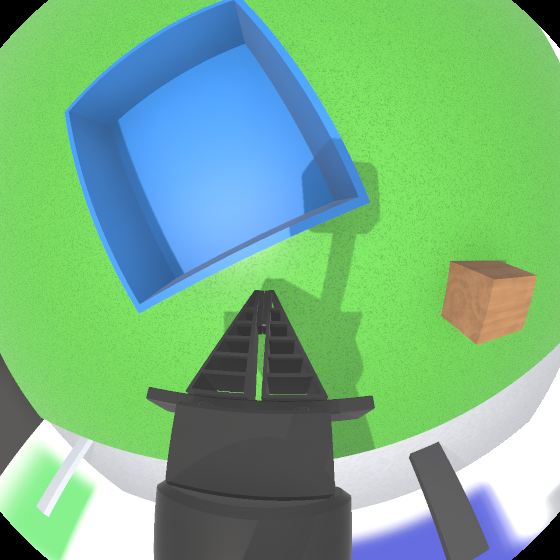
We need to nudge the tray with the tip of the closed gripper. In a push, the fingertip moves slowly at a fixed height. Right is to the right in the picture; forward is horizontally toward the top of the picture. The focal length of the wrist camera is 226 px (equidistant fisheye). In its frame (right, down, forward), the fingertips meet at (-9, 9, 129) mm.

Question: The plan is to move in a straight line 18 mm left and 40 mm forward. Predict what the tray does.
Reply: It slides along with almost no turn.

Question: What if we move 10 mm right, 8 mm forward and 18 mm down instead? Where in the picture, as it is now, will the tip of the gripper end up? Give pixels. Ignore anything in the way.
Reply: (282, 272)

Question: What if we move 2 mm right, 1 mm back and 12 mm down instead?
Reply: (269, 290)

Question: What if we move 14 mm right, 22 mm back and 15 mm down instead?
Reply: (287, 317)
